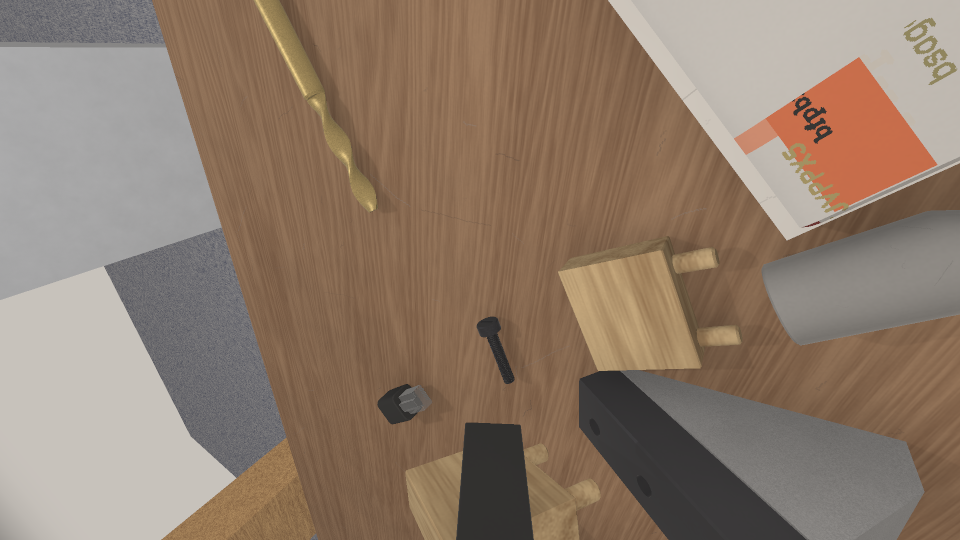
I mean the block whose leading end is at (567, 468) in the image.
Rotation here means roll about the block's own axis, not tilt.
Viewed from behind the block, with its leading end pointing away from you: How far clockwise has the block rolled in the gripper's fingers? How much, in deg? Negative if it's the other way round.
-21
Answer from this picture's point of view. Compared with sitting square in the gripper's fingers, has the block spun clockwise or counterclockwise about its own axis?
counterclockwise
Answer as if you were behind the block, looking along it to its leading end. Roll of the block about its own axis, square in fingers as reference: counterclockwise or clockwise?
counterclockwise
